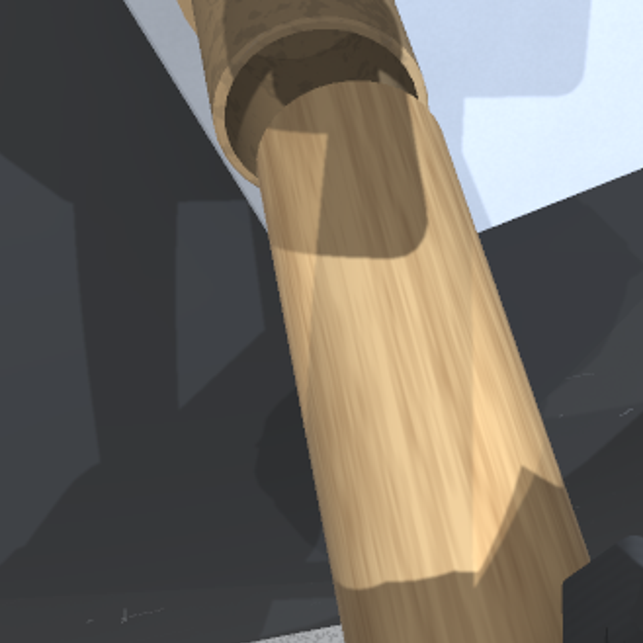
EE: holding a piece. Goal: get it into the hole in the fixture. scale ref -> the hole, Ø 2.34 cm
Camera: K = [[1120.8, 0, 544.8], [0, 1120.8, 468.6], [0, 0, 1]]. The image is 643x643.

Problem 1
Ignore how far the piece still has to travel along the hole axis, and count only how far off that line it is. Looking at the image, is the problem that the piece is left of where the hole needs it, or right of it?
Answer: It's right of it.
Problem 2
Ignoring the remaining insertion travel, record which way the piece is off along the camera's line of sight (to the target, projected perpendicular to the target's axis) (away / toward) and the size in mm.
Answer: Away, 3 mm
